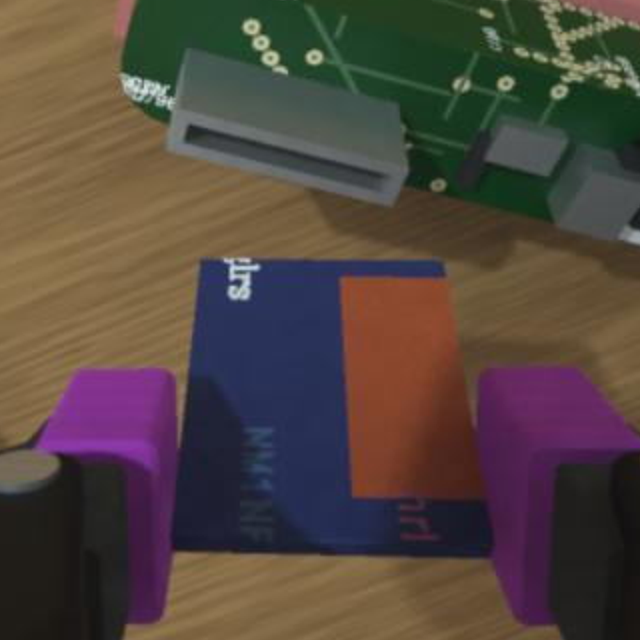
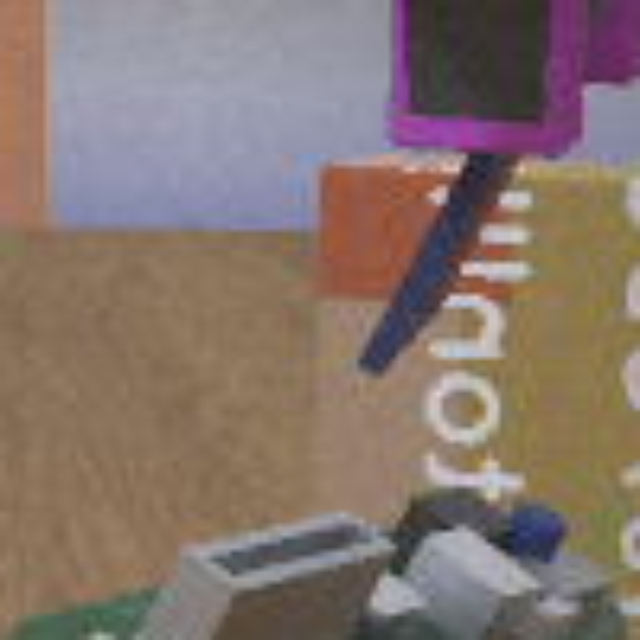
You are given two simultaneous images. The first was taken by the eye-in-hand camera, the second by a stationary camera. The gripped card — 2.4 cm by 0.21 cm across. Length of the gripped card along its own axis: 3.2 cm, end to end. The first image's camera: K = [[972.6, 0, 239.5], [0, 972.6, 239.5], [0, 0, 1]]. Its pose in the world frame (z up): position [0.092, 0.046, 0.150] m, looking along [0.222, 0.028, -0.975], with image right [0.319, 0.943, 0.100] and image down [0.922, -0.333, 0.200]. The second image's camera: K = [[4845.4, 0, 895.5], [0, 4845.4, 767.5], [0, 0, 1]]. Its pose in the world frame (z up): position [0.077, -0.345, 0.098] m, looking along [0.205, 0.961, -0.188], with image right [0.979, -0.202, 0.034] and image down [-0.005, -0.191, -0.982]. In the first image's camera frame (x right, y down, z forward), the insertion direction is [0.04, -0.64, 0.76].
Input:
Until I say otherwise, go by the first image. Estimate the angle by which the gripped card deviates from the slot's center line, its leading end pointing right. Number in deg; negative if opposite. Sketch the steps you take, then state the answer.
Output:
Leading end at [320, 266]
30 mm back along its center line: [329, 526]
If it were straight, that would be at [330, 527]
The difference has a component of 1.0 px left
At about 13.15 px/mm, that's 1.0 / 13.15 = 0.1 mm
Its tail end leans asin(0.1 / 30) = 0° that way
Answer: 0

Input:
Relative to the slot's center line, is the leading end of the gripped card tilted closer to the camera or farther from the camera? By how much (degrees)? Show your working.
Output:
Leading end at [320, 266]
30 mm back along its center line: [329, 526]
If it were straight, that would be at [330, 527]
The difference has a component of 1.1 px closer to the camera
At about 7.54 px/mm, that's 1.1 / 7.54 = 0.1 mm
Its tail end leans asin(0.1 / 30) = 0° that way
Answer: 0 deg

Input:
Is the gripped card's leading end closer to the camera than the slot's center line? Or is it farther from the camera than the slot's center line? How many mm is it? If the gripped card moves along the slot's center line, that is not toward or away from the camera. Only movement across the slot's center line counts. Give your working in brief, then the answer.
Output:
The first image: leading end at [320, 266], slot at [288, 159]
The second image: leading end at [399, 336], slot at [293, 548]
Let g be the gap along the axis, d the offset away from the first image's camera, and s the offset to the right in the first image
s ≈ 3.3 mm
In the first image it looks 10.7 mm out along the axis: 0.58 g + 0.82 d - 0.02 s = 10.7
In the second image it looks 19.6 mm out along the axis: 0.93 g - 0.02 d + 0.36 s = 19.6
Solving: g = 19.8 mm, d = -0.9 mm
Answer: 0.9 mm closer

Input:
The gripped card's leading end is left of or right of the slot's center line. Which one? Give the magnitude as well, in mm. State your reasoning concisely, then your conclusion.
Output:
Leading end at [320, 266], slot at [288, 159]
Gap along the axis ≈ 19.7 mm
Pushed straight in, it lands at [316, 152]
Its miss has a component of 28.7 px right
Scale that way ≈ 8.65 px/mm
Offset = 28.7 / 8.65 = 3.3 mm
Answer: 3.3 mm right

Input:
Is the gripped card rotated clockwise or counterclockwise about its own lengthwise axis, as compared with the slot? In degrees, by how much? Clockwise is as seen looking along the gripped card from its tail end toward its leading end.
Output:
17 deg counterclockwise

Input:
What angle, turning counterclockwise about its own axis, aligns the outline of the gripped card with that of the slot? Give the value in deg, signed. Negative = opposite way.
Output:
-17
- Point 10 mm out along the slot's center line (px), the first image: [288, 212]
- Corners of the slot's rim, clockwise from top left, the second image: [207, 557], [351, 522], [375, 540], [233, 576]
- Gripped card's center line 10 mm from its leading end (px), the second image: [454, 233]
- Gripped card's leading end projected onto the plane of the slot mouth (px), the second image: [293, 532]

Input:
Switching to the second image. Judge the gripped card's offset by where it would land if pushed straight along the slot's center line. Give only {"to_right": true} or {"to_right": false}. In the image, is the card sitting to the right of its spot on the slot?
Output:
{"to_right": false}

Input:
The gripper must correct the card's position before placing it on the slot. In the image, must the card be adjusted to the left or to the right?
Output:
To the right
